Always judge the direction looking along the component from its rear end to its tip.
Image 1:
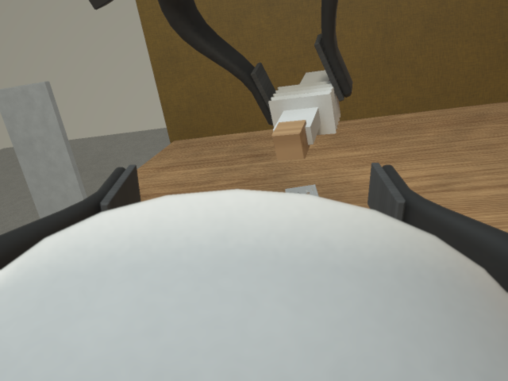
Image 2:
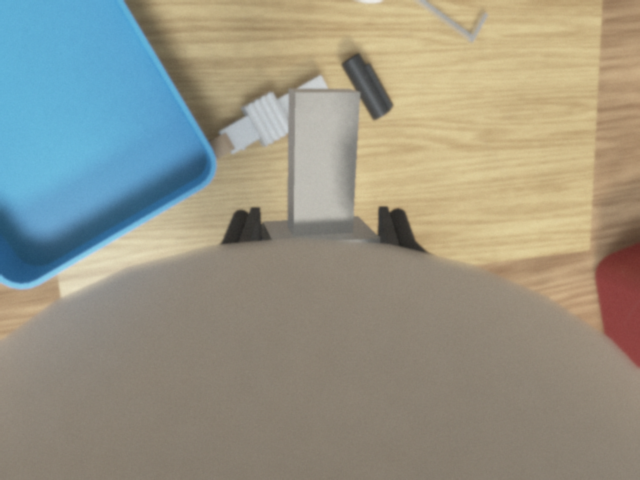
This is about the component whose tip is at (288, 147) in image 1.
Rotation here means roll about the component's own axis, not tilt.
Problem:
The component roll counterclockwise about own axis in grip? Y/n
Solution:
Yes
